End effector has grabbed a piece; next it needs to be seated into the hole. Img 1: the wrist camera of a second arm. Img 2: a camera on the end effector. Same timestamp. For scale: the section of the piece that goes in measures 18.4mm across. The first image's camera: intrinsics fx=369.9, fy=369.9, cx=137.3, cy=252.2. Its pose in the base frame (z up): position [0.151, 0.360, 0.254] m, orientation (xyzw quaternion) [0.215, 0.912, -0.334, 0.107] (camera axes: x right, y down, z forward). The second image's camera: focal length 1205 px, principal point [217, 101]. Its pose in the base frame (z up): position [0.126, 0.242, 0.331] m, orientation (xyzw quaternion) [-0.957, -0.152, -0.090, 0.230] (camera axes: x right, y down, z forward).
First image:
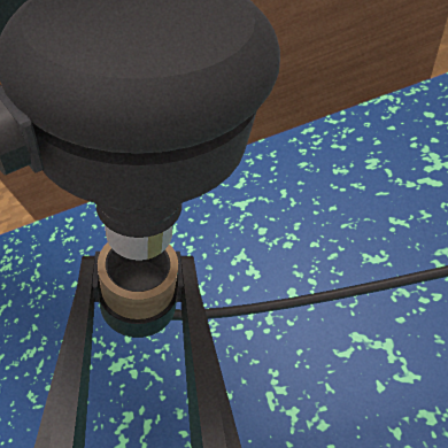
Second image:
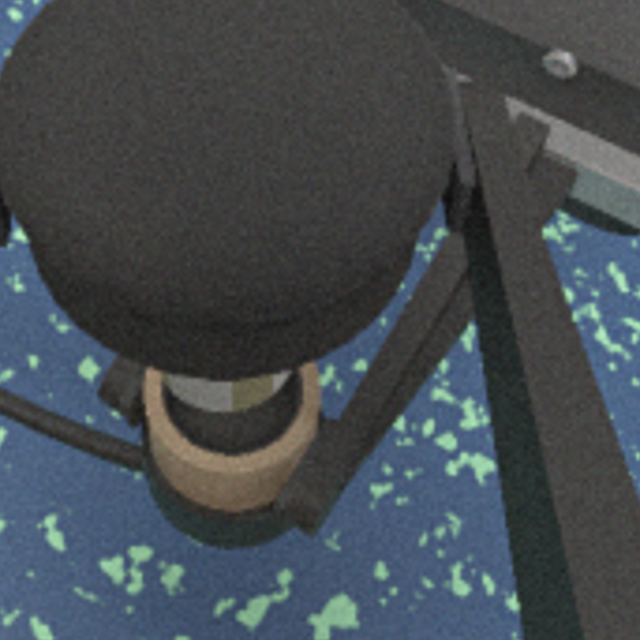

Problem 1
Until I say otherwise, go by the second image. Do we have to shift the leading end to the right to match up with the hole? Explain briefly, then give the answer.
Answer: Leading end at [224, 349], hole at [232, 387]
Gap along the axis ≈ 13.2 mm
Pushed straight in, it lands at [225, 392]
Its miss has a component of 7.1 px to the left
Scale that way ≈ 7.16 px/mm
Offset = 7.1 / 7.16 = 1.0 mm
=> Yes
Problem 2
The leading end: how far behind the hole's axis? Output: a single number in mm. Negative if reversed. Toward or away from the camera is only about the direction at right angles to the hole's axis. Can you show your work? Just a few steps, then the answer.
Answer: The second image: leading end at [224, 349], hole at [232, 387]
The first image: leading end at [139, 233], hole at [137, 262]
Let g be the gap along the axis, d the offset away from the second image's camera, and s the offset to the right in the second image
s ≈ -1.0 mm
In the second image it looks 4.9 mm out along the axis: 0.43 g + 0.9 d + 0.01 s = 4.9
In the first image it looks 8.1 mm out along the axis: 0.54 g - 0.7 d - 0.48 s = 8.1
Solving: g = 13.1 mm, d = -0.8 mm
=> -0.8
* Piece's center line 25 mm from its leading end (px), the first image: [138, 166]
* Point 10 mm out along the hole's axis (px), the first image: [137, 243]
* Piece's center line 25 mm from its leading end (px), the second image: [223, 248]
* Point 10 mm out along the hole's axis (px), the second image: [231, 354]
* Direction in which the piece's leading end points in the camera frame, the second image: [0.01, 0.62, 0.78]
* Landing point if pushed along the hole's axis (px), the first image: [139, 259]
